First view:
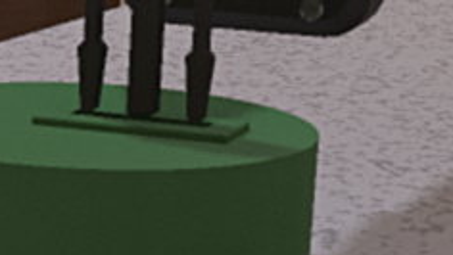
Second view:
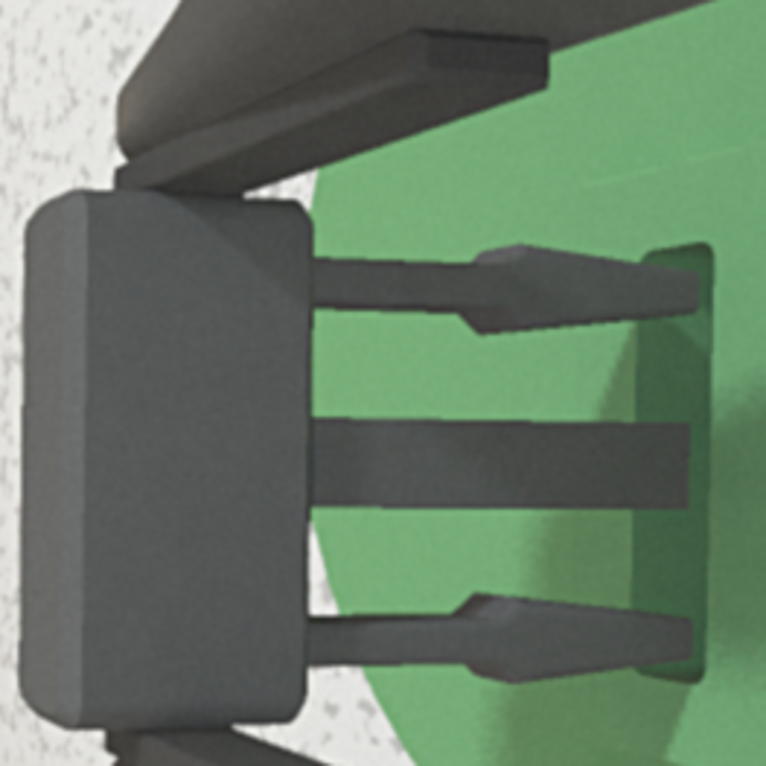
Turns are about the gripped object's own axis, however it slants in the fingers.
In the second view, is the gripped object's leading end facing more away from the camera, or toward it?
away
